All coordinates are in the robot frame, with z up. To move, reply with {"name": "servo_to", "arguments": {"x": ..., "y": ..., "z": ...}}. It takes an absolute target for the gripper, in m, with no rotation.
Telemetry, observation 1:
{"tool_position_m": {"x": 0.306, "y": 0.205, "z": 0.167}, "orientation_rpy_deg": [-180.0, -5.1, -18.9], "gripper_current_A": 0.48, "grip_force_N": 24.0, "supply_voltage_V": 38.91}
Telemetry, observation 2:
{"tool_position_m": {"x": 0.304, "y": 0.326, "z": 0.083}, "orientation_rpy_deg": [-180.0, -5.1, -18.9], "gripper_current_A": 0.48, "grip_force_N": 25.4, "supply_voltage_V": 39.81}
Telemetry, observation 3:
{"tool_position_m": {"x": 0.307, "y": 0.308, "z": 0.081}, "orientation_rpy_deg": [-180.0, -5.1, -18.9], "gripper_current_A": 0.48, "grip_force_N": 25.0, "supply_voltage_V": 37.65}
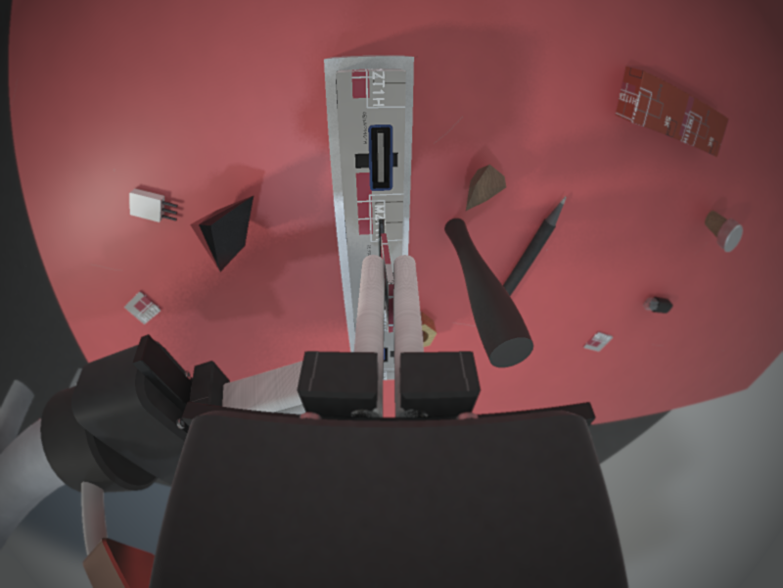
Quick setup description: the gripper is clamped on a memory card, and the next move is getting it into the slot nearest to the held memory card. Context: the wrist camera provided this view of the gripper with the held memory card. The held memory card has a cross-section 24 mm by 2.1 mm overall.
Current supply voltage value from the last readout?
37.65 V
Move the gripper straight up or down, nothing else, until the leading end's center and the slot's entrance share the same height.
{"name": "servo_to", "arguments": {"x": 0.307, "y": 0.308, "z": 0.070}}
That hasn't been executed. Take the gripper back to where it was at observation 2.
{"name": "servo_to", "arguments": {"x": 0.304, "y": 0.326, "z": 0.083}}
